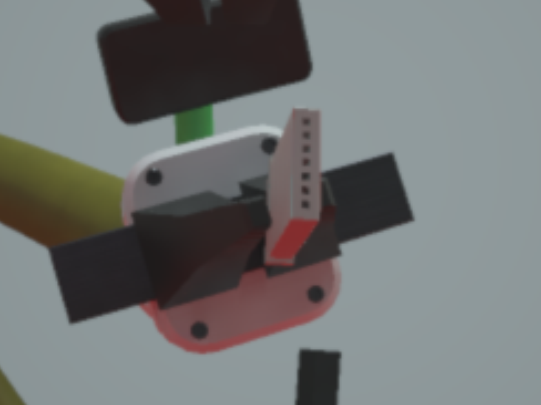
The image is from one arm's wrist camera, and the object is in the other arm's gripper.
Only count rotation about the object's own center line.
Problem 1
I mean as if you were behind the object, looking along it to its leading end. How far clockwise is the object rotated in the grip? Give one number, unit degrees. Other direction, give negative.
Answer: -21
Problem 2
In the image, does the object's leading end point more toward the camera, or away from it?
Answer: toward
